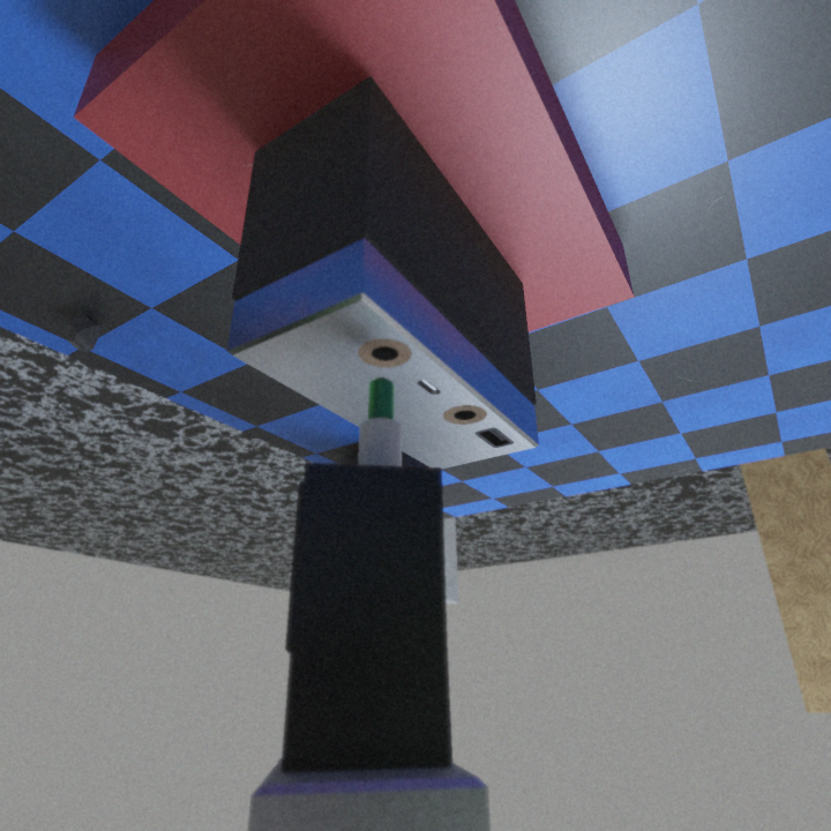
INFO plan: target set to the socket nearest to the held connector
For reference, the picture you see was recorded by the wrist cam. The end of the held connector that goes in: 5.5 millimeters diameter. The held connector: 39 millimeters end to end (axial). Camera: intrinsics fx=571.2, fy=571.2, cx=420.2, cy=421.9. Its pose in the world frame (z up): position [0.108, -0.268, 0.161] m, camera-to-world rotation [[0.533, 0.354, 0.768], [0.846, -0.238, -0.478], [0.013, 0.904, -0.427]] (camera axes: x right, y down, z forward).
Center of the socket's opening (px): [385, 353]
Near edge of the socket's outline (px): [385, 346]
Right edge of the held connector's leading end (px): [390, 382]
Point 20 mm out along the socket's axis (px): [383, 434]
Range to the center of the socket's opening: 13.0 cm
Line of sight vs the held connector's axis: 60.7°
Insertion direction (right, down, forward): [-0.01, -0.90, 0.43]
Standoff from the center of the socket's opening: 7.5 mm
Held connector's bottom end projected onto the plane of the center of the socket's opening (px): [382, 352]
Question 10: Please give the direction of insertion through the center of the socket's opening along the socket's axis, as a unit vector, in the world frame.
[0.00, 0.00, -1.00]
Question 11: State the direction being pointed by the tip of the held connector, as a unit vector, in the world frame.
[0.00, 0.00, -1.00]
